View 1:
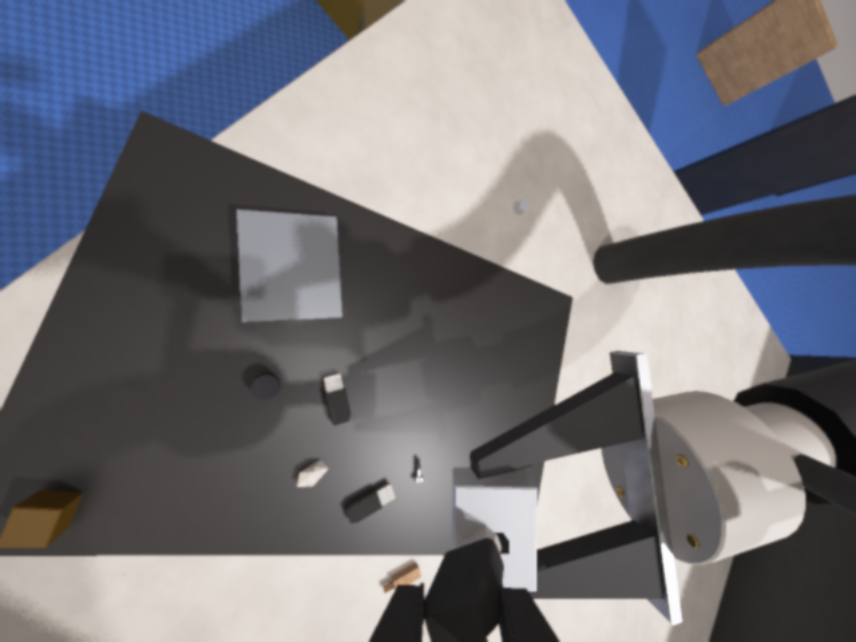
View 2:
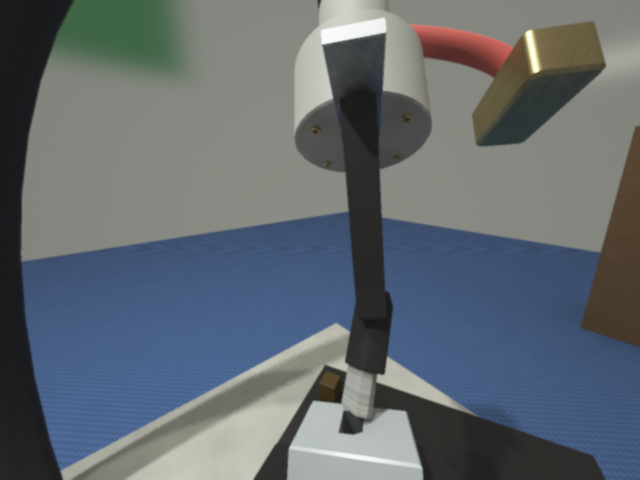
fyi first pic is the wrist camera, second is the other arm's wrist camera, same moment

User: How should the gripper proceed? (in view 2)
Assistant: Swing the gripped connector's back end 10.1° left and 13.0° towards the camera, pivoting on its tip. Roll it 24.7° clockwise, as seen from its back end. Shift the gripped connector 1.7 mm left and 4.2 mm towards the camera. Then guide it straight in.
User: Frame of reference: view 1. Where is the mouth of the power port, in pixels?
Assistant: x=489, y=542
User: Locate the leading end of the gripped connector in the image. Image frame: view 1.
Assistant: x=478, y=541
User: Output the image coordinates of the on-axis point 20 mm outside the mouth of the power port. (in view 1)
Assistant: x=497, y=582
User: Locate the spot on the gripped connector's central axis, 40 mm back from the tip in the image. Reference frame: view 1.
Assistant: x=460, y=608
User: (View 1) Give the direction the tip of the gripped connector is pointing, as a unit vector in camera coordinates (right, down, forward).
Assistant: [0.24, 0.20, 0.95]
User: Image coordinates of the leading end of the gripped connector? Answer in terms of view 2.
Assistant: x=356, y=411
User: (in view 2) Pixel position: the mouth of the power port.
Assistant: x=352, y=422
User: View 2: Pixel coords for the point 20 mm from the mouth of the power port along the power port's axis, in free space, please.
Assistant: x=352, y=364
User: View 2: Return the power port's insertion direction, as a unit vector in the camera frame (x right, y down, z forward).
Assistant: [-0.03, 0.98, -0.20]
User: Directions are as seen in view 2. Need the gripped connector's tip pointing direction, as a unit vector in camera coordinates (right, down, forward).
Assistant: [-0.23, 0.89, -0.39]
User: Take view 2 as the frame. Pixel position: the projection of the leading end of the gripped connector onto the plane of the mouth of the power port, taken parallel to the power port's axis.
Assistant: x=356, y=416
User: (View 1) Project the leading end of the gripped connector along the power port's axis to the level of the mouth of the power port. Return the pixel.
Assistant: x=478, y=538
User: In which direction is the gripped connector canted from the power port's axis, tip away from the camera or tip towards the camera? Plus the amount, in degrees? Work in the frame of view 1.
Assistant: Away, 12.1°
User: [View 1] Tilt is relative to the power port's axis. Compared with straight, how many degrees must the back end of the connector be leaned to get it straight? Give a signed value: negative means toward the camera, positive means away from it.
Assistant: +12.1°
